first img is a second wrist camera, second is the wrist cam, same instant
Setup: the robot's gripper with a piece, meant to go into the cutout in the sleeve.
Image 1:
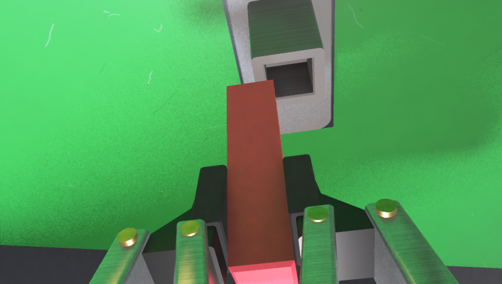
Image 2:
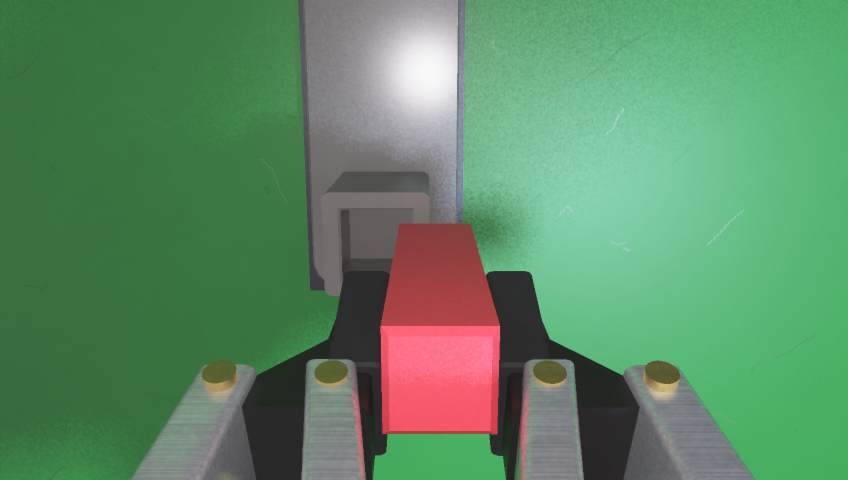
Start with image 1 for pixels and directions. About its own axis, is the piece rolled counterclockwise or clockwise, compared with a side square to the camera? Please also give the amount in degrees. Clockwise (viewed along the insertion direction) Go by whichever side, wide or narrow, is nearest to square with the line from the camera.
counterclockwise, 5°
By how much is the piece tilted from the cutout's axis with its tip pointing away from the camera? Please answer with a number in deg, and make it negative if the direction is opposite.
0
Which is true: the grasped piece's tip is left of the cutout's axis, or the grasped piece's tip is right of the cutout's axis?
left
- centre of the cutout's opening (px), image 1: x=289, y=80
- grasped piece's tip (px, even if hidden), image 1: x=252, y=97
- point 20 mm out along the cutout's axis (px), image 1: x=296, y=120
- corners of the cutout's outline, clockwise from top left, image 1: x=264, y=65, x=312, y=58, x=313, y=93, x=269, y=99
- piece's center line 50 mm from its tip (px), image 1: x=261, y=222
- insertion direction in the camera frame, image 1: [-0.04, -0.77, 0.64]
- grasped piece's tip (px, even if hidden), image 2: x=434, y=256
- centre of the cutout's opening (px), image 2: x=376, y=245
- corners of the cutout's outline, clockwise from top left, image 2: x=340, y=210, x=411, y=210, x=411, y=279, x=342, y=278
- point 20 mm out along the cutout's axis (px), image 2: x=369, y=268
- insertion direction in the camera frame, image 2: [0.00, -0.24, 0.97]
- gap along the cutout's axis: 7.2 mm
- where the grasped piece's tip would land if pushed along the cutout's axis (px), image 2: x=434, y=249
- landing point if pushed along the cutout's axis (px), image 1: x=251, y=83
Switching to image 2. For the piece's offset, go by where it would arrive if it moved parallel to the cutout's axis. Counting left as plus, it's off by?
-14.0 mm
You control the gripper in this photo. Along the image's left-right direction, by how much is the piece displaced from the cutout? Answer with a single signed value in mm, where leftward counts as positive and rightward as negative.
-14.0 mm
